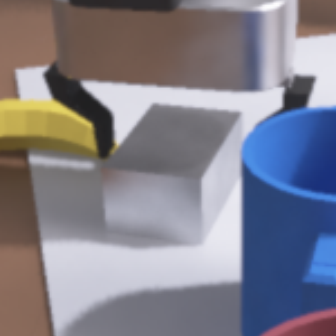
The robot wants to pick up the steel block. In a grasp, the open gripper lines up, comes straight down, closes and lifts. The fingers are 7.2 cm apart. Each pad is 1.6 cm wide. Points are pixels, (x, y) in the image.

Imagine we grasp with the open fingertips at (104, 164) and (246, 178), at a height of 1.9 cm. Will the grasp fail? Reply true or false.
false
